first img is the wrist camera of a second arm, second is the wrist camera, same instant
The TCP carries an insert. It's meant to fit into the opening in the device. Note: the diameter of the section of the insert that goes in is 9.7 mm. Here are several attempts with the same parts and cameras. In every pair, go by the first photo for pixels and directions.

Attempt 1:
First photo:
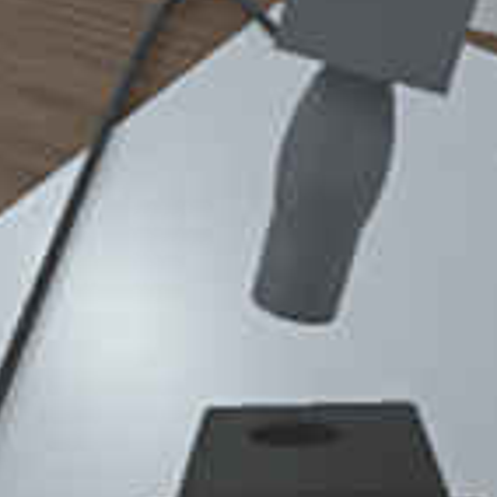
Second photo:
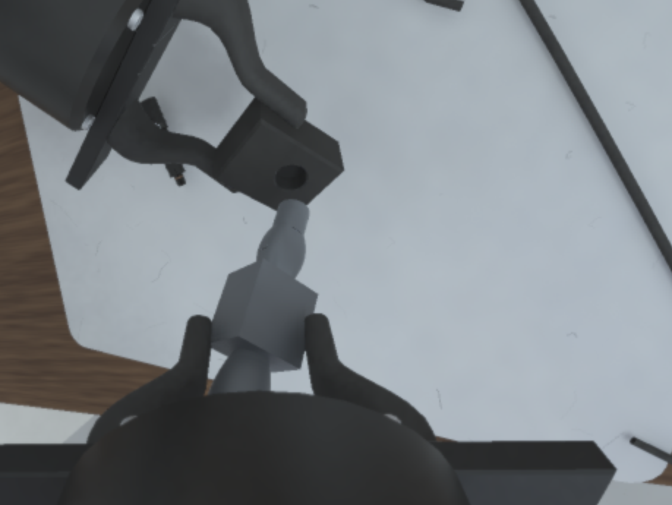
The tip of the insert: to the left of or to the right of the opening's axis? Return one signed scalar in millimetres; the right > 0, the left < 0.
0
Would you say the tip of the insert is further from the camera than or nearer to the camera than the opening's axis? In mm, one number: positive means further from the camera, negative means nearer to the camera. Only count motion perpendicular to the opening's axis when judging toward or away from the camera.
0
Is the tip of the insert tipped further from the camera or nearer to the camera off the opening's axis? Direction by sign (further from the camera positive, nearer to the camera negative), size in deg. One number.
8.6
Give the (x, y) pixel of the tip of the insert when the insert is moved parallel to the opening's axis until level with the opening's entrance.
(296, 430)
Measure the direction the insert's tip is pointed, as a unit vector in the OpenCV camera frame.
[-0.25, 0.87, 0.42]

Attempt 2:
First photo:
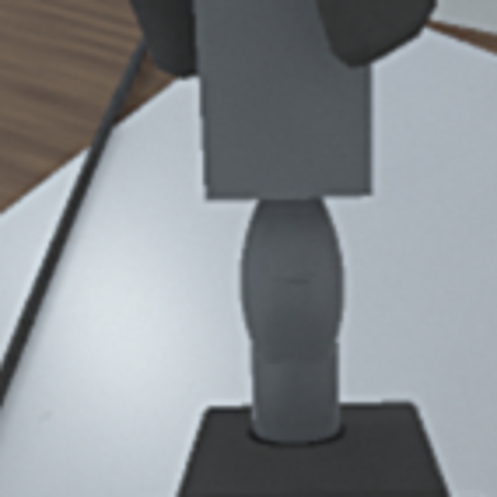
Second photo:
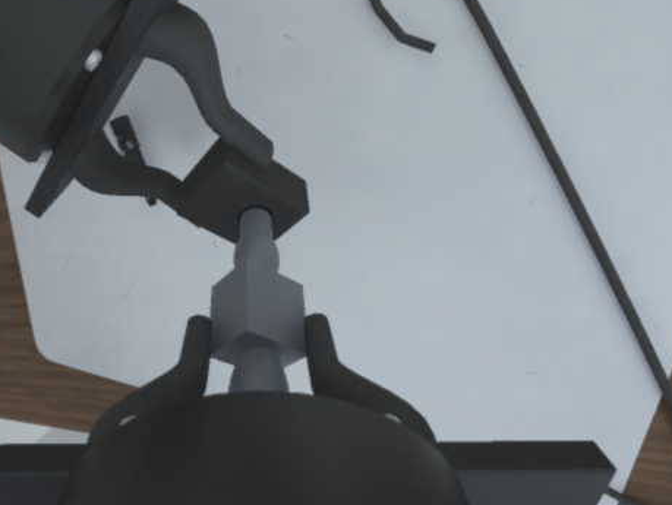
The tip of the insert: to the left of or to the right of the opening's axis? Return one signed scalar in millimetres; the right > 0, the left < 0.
0
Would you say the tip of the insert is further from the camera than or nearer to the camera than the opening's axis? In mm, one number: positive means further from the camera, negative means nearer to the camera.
0
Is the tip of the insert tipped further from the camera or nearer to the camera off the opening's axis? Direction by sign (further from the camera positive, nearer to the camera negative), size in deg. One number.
0.0
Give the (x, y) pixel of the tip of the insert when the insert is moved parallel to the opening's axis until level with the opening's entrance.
(296, 431)
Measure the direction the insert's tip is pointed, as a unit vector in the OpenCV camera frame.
[0.03, 0.96, 0.29]

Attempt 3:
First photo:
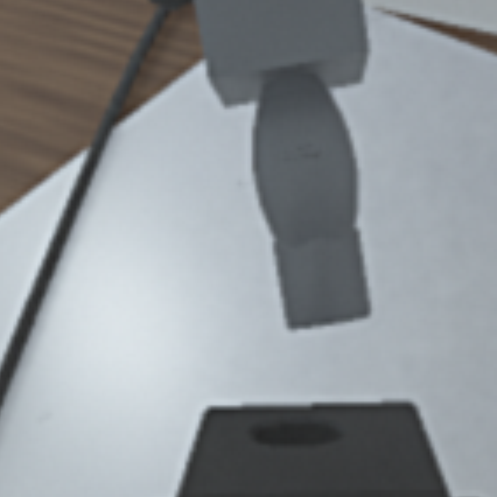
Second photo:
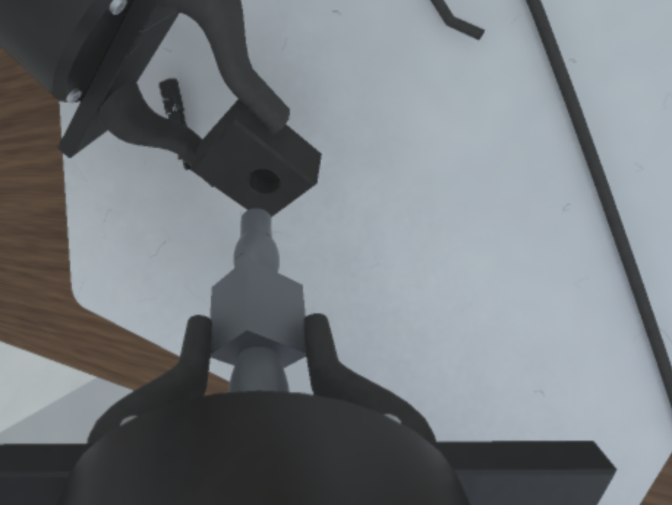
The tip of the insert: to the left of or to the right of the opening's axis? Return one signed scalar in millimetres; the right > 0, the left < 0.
4
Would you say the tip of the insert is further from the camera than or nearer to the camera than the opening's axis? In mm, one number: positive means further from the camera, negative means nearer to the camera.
3
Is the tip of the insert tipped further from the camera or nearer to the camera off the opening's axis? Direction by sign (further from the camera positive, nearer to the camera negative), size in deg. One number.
-8.3
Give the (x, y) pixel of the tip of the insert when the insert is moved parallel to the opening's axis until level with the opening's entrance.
(331, 423)
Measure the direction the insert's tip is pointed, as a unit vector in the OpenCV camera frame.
[0.17, 0.98, 0.14]

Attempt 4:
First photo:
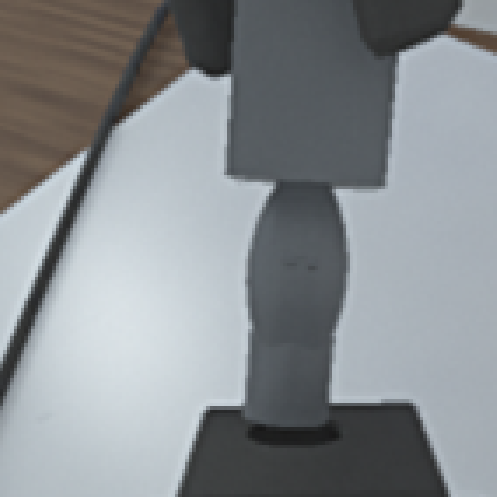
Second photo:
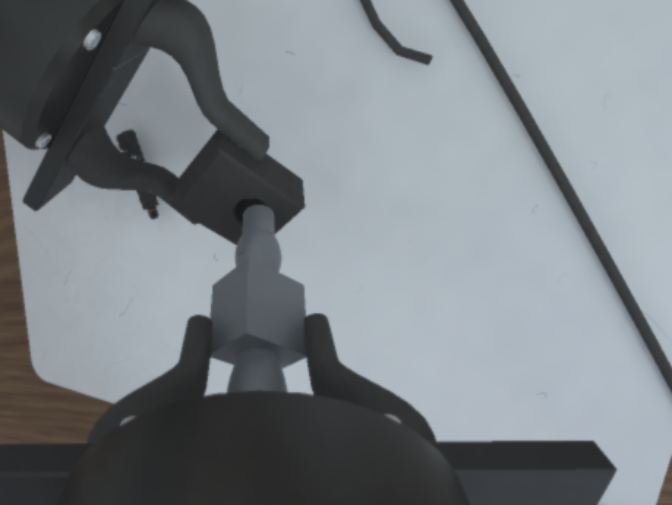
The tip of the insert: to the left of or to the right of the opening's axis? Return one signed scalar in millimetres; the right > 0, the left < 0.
-1
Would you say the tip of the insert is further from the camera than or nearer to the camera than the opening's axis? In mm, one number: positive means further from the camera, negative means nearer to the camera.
2
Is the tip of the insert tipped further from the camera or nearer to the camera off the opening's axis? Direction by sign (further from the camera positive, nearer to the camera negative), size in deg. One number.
-5.7
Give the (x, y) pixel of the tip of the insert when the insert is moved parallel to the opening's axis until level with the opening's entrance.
(285, 425)
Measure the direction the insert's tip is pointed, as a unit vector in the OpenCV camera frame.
[-0.08, 0.98, 0.19]
